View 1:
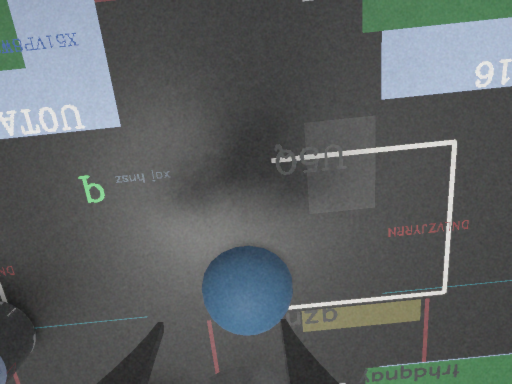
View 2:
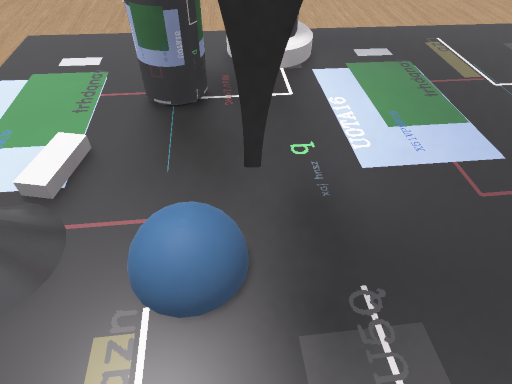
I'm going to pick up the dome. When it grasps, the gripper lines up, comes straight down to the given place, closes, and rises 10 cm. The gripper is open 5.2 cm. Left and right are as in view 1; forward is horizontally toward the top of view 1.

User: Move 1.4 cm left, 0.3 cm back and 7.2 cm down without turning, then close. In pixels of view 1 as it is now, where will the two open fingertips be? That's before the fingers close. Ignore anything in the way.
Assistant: (166, 256) and (248, 254)

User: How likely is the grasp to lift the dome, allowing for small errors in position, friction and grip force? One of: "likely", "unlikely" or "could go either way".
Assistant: unlikely
